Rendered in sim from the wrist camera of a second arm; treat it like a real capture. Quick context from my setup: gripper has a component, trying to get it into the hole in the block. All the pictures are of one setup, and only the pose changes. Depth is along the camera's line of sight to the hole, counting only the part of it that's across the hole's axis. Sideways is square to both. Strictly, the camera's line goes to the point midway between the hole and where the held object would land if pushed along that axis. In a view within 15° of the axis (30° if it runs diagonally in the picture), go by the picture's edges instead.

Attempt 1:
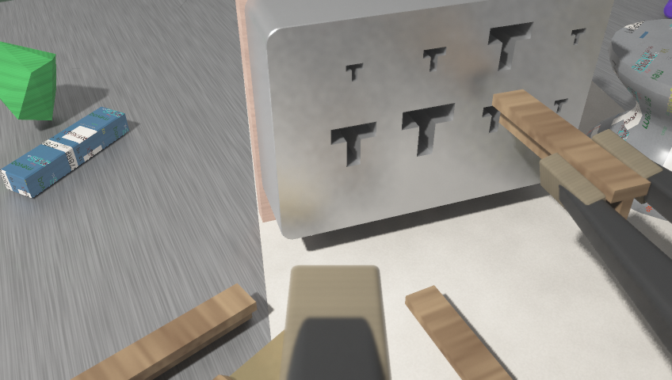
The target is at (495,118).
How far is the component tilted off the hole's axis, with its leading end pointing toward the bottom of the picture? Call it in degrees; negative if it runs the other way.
2
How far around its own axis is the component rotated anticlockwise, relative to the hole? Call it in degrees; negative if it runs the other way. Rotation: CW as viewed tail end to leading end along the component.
-1
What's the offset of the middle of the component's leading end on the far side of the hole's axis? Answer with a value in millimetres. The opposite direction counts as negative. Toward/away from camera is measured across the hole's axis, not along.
-10
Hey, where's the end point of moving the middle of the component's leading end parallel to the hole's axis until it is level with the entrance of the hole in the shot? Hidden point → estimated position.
(492,95)
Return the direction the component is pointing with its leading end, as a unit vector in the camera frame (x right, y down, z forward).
[-0.32, -0.54, 0.78]
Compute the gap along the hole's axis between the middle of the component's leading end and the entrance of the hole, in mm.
9 mm

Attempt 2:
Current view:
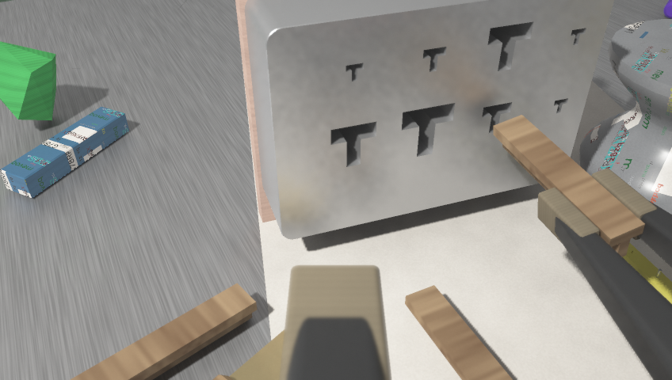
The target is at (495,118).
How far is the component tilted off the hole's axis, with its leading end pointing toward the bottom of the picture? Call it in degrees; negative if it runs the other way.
0
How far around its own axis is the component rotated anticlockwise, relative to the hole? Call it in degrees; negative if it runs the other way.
10
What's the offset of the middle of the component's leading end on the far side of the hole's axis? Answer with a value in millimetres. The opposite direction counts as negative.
1
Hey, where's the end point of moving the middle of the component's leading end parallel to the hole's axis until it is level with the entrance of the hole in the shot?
(495,122)
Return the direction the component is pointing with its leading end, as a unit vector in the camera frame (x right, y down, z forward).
[-0.36, -0.60, 0.71]
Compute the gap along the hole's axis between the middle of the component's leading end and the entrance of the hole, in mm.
9 mm

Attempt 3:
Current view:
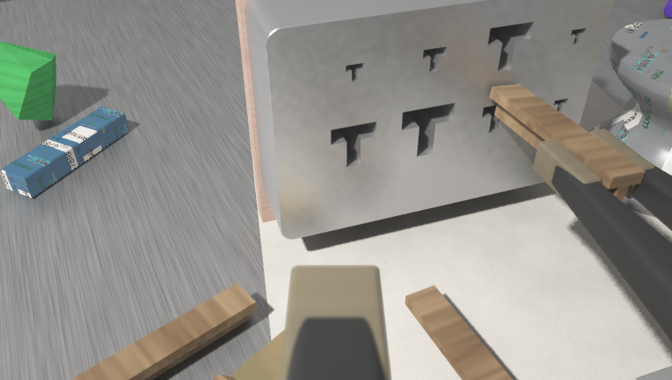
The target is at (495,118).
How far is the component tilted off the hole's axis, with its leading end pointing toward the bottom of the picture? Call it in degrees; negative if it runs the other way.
3
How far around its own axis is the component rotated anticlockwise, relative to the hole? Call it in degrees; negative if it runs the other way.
-6
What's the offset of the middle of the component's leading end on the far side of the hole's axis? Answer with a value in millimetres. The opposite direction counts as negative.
-6
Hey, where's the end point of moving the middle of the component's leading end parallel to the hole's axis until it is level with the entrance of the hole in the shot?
(500,98)
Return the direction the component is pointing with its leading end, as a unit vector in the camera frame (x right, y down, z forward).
[-0.35, -0.54, 0.76]
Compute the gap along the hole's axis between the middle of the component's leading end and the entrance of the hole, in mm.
1 mm

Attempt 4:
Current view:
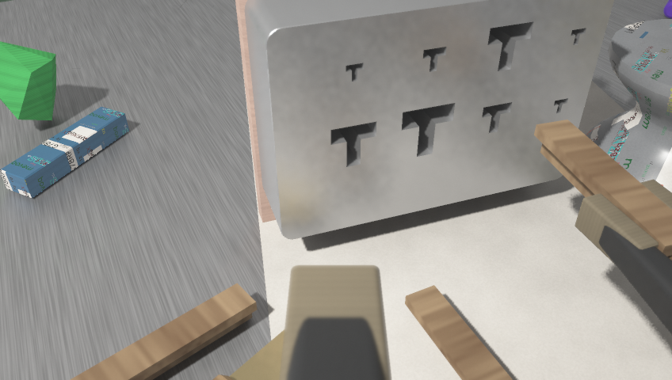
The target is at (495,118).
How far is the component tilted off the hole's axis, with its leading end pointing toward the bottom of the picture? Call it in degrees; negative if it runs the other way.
-2
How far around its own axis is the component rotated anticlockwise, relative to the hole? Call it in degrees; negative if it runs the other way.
0
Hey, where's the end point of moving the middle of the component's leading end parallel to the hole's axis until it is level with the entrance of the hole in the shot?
(508,102)
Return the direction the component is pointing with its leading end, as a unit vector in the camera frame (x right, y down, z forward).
[-0.28, -0.58, 0.76]
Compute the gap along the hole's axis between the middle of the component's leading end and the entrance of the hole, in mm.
27 mm

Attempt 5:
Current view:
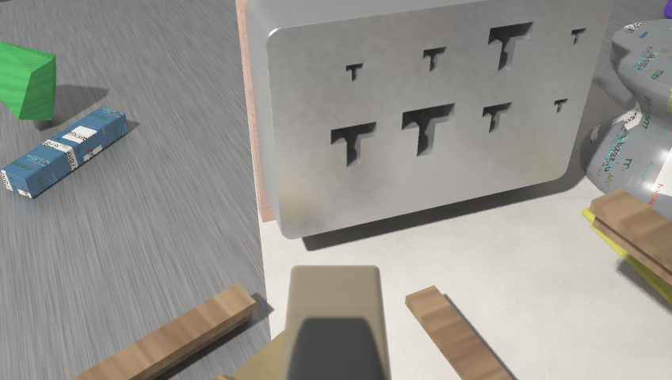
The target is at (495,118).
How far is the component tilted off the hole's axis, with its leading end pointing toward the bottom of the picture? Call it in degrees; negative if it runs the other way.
6
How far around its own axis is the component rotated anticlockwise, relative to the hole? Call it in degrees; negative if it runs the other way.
1
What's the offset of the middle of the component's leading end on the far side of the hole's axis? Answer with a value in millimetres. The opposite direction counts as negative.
-1
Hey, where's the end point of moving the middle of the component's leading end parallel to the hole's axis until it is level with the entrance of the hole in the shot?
(497,113)
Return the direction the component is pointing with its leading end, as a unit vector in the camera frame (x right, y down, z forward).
[-0.48, -0.54, 0.69]
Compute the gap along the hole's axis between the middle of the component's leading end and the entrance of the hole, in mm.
63 mm

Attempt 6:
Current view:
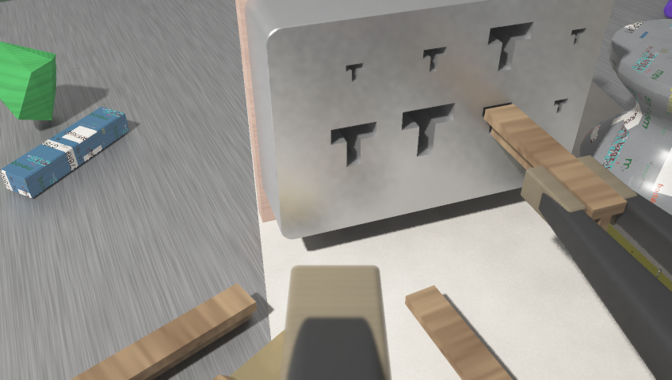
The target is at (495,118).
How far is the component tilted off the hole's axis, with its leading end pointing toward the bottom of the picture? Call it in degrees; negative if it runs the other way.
0
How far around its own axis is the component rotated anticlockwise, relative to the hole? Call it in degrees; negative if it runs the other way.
0
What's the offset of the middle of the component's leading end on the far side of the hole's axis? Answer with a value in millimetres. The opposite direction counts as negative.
0
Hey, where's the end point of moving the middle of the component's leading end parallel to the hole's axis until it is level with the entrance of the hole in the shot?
(495,118)
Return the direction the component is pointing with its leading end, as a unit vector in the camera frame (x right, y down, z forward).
[-0.32, -0.57, 0.75]
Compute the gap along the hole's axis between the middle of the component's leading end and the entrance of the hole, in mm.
1 mm

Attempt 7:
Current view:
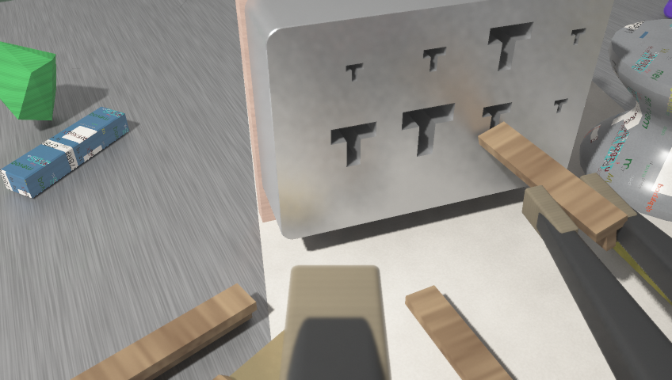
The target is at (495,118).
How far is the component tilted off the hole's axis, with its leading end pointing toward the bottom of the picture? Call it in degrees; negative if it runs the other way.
4
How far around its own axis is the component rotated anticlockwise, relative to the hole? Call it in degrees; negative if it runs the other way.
18
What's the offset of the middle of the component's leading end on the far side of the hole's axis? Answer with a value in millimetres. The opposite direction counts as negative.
7
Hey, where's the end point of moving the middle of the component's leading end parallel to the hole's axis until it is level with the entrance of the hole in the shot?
(491,139)
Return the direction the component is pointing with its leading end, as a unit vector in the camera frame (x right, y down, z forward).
[-0.41, -0.55, 0.73]
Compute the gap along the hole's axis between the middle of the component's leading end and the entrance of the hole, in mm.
1 mm

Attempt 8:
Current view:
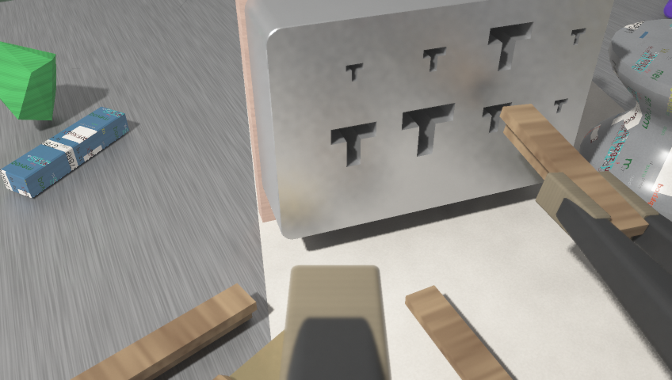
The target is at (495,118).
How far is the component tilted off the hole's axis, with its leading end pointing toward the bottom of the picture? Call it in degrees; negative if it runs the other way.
-4
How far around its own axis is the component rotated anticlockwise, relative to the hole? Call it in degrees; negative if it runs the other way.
-5
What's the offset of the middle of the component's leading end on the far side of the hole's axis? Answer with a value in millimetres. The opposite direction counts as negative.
-4
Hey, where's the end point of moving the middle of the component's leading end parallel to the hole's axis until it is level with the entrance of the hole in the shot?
(497,106)
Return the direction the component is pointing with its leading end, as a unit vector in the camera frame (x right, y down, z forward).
[-0.32, -0.66, 0.68]
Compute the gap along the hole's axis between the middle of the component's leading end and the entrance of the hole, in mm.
10 mm
